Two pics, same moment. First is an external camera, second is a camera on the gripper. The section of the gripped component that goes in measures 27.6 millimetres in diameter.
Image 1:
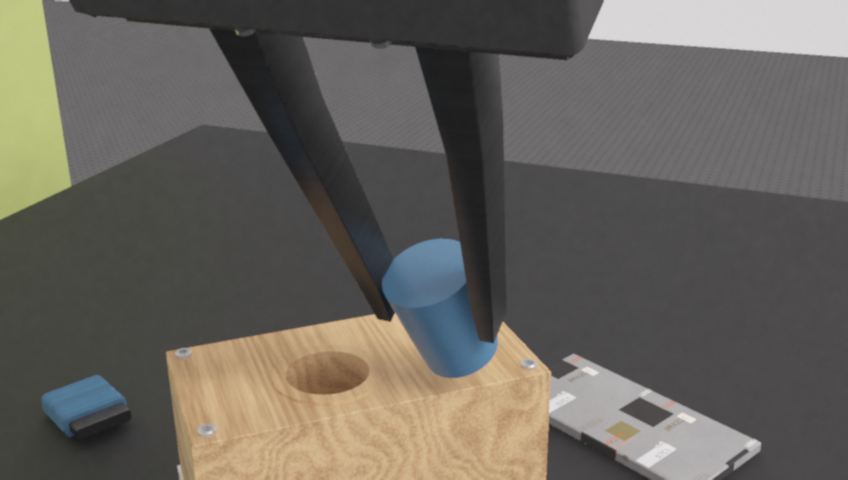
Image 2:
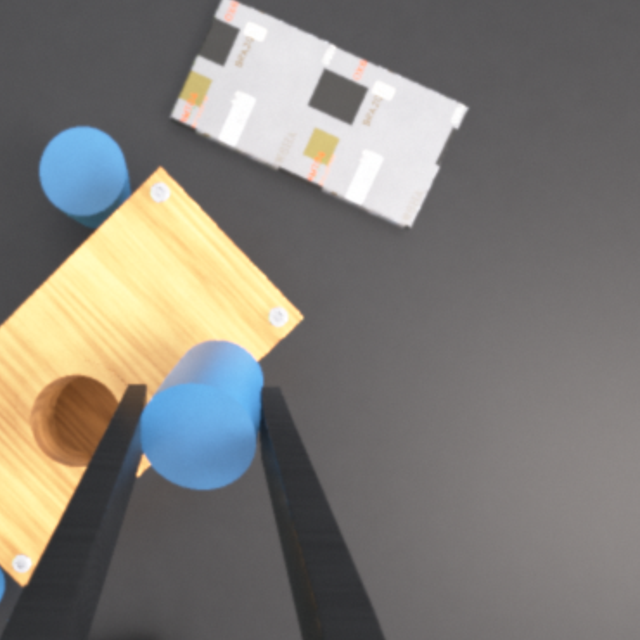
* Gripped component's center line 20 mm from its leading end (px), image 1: (442, 306)
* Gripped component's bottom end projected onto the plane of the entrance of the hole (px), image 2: (218, 380)
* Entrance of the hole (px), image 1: (327, 372)
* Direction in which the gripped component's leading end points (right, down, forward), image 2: [0.20, -0.46, 0.87]
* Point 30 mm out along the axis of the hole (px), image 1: (323, 291)

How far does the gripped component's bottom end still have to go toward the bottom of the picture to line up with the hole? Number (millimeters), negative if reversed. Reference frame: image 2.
+12.4

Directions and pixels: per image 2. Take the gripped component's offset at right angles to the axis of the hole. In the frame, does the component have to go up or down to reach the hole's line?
It has to go down in the frame.
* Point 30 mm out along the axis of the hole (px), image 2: (56, 428)
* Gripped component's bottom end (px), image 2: (219, 380)

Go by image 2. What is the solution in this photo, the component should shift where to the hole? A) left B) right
A

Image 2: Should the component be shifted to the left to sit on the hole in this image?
Yes
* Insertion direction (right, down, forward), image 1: [0.01, 0.92, 0.39]

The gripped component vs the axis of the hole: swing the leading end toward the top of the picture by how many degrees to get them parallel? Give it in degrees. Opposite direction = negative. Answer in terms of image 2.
-23
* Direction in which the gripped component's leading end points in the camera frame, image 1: [0.31, 0.72, 0.62]
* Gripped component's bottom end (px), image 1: (461, 348)
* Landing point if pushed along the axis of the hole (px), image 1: (461, 380)

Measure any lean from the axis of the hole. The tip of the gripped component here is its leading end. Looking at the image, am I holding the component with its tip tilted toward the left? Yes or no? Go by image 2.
No
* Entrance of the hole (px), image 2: (76, 421)
